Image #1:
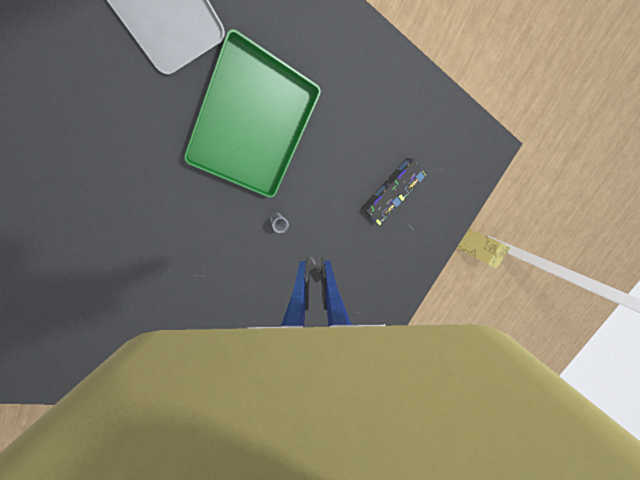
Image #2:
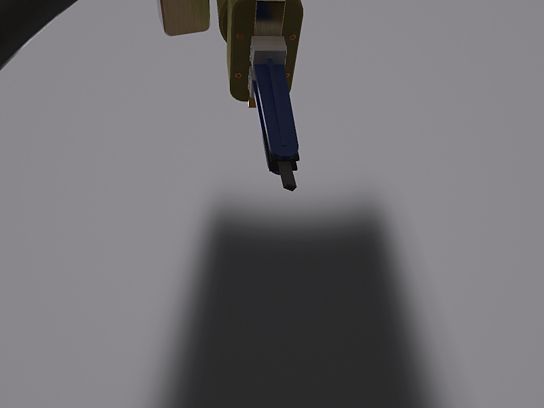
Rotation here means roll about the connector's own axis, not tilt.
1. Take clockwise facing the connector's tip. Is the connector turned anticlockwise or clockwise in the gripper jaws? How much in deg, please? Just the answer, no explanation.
clockwise, 31.1°

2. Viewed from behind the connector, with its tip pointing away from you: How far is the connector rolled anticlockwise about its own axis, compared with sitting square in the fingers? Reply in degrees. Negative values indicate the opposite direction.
31.1

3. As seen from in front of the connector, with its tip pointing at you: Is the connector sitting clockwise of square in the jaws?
yes

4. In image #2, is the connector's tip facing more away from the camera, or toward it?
toward
